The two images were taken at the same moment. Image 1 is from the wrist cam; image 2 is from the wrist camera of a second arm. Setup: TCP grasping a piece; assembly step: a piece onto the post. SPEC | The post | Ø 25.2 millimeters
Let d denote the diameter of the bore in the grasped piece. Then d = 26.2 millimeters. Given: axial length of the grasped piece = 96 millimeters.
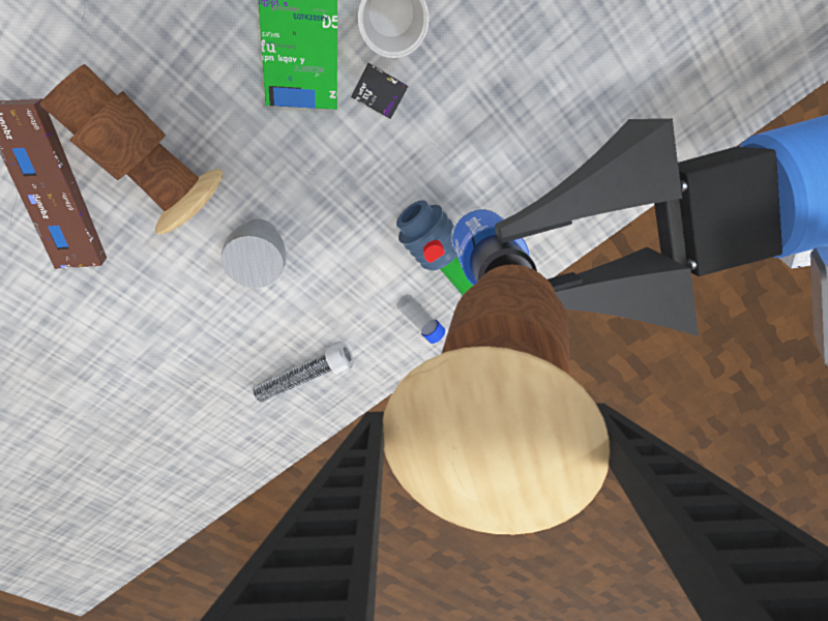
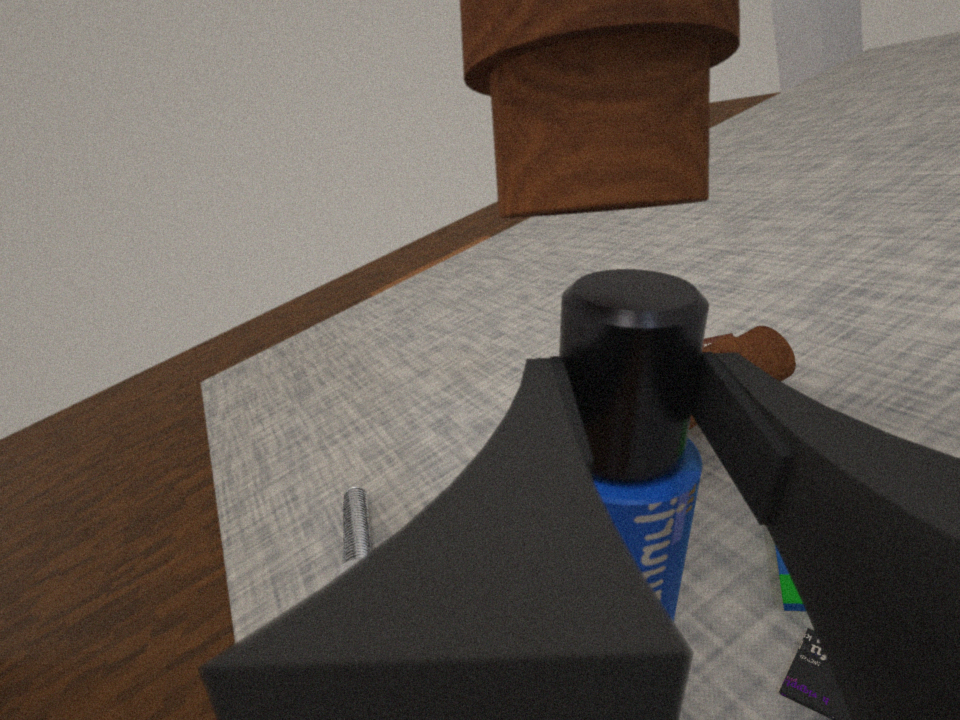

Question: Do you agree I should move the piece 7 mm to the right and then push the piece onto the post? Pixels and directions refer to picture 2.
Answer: Not yet. Tilt the piece's back end 6° to the right and 14° nearer to the camera, pivoting on its leading end. Then make that move, and guide it straight on.
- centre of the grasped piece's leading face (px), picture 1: (513, 304)
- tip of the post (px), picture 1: (508, 279)
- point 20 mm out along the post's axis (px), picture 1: (517, 292)
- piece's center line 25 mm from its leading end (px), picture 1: (508, 332)
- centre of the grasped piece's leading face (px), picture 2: (600, 209)
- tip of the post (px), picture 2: (634, 288)
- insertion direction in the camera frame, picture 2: [0.02, 0.89, 0.46]
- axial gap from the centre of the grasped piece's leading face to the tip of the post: 13 mm
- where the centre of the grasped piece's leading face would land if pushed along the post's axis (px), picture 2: (594, 285)
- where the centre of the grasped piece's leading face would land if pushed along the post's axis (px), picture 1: (507, 294)
